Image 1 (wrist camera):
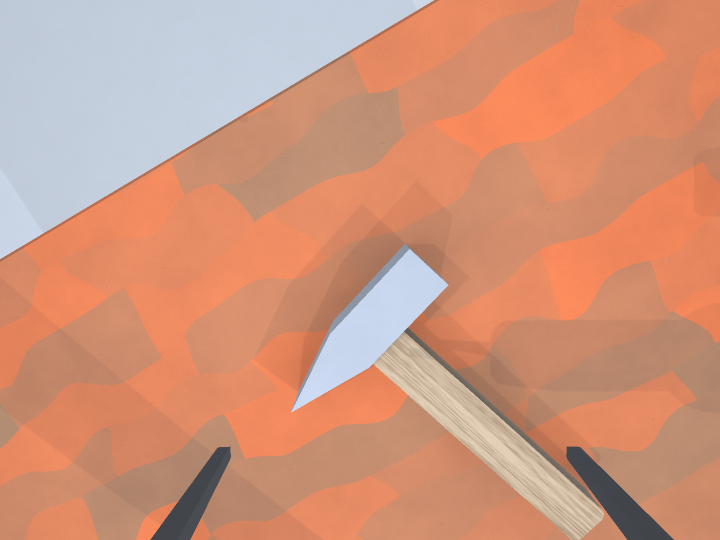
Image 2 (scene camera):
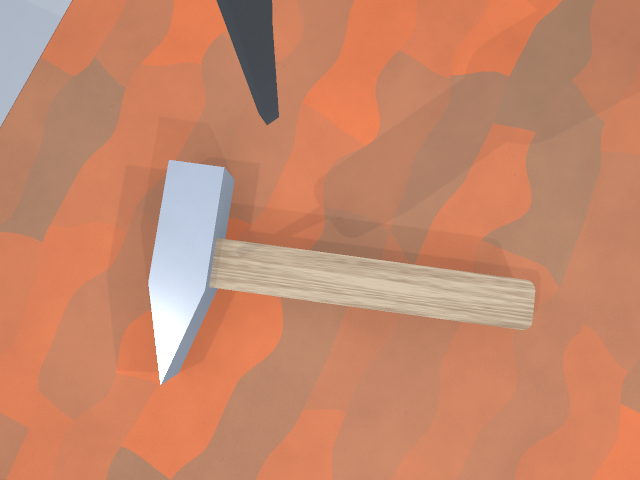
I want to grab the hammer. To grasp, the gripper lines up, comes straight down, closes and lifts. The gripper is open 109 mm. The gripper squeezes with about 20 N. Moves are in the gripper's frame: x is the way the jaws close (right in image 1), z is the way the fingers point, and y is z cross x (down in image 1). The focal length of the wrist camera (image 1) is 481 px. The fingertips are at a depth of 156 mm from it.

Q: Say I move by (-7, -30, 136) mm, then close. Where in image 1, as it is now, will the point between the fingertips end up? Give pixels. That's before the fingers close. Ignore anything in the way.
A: (370, 284)

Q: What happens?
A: It swings in the fingers, since they grip too far from its center of mass.

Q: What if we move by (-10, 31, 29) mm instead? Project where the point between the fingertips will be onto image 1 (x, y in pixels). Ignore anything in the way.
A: (368, 486)

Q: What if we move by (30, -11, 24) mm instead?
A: (474, 389)
